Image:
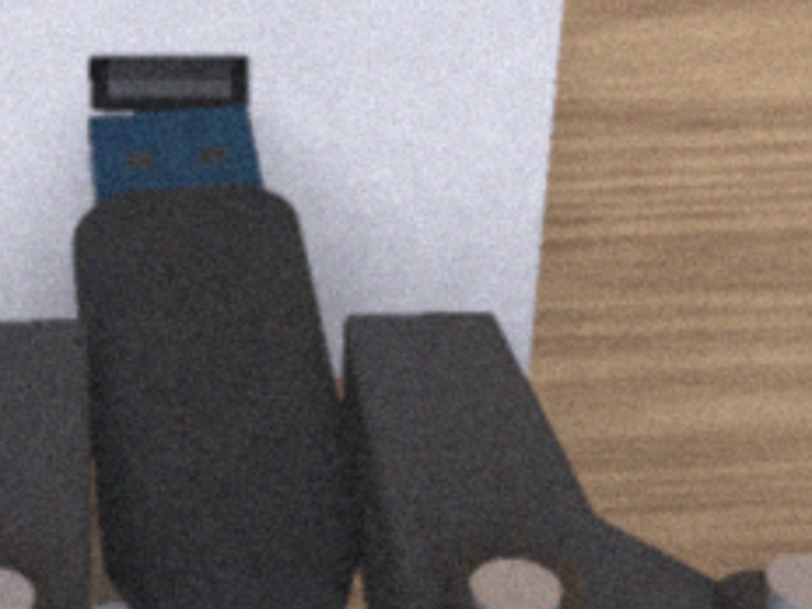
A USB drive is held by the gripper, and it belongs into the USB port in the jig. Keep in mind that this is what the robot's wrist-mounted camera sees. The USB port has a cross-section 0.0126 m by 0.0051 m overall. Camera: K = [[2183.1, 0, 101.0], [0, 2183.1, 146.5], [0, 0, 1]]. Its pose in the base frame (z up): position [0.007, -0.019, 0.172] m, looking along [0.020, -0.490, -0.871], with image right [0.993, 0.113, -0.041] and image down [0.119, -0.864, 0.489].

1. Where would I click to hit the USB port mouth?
[169, 83]

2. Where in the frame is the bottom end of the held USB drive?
[168, 132]

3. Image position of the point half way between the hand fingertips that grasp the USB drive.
[214, 394]

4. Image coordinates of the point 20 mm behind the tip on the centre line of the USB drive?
[197, 317]

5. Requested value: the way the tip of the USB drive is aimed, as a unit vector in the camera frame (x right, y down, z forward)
[-0.08, -0.63, 0.77]

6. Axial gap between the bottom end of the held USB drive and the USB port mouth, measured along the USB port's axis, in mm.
8.0 mm

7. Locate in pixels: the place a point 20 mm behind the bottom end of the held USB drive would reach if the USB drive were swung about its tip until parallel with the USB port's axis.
[163, 276]

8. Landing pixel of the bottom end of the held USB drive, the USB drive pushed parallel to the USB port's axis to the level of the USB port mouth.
[169, 82]

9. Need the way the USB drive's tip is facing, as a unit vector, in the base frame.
[-0.14, 0.16, -0.98]

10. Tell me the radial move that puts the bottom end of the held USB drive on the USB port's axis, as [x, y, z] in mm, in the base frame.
[0.0, 0.0, 0.0]

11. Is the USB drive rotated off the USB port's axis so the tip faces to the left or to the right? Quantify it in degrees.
7 deg left

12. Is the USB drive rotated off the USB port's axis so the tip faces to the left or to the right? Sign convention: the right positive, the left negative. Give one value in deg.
-7

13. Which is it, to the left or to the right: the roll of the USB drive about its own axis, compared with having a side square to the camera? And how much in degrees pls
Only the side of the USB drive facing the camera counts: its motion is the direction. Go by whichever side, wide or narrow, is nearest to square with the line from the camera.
7 deg right

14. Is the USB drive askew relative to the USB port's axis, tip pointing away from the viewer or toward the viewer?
toward

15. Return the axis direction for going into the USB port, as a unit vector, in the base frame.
[0.00, 0.00, -1.00]

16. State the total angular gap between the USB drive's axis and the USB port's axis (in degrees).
12
